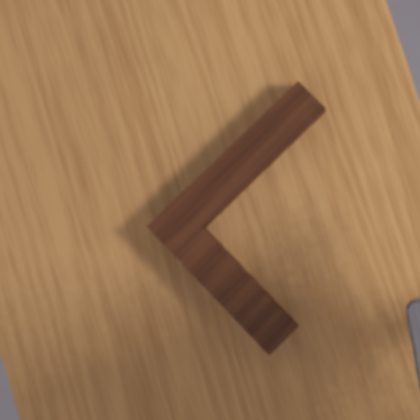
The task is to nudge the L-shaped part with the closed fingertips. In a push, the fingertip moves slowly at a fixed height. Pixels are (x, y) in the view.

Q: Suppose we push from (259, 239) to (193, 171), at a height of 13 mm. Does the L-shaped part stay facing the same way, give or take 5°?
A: Yes
